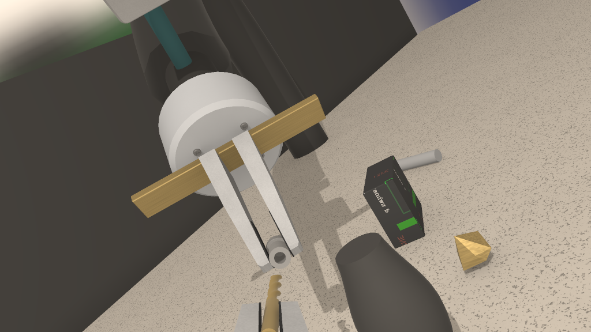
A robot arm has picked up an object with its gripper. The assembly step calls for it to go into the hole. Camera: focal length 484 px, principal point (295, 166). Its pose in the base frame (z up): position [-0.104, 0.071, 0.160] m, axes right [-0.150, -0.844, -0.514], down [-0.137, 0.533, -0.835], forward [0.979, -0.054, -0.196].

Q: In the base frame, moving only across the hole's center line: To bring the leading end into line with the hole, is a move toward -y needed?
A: yes
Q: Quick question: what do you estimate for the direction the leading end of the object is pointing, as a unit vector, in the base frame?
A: [0.98, -0.05, -0.19]
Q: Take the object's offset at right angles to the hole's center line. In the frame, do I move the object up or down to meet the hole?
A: up
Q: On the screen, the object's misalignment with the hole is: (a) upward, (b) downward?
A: (b) downward
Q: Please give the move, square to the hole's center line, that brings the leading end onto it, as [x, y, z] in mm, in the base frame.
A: [0.8, -5.5, 4.7]
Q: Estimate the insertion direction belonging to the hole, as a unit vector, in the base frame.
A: [0.99, 0.00, -0.17]
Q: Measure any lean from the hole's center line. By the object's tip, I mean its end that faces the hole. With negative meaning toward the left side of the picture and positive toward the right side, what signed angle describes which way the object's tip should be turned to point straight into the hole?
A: -3°
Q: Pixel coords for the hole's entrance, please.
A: (280, 257)
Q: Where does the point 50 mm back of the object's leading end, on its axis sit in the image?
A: (272, 309)
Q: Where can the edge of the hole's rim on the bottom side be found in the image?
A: (280, 263)
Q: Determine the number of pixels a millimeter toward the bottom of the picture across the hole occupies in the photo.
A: 2.0
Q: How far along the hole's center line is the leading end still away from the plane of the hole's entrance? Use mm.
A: Hard to tell from nearly end-on: about 1 to 27 mm. A side view would help.
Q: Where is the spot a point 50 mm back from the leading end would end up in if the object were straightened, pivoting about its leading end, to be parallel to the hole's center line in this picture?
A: (279, 308)
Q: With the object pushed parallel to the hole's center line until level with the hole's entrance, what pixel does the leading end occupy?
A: (275, 271)
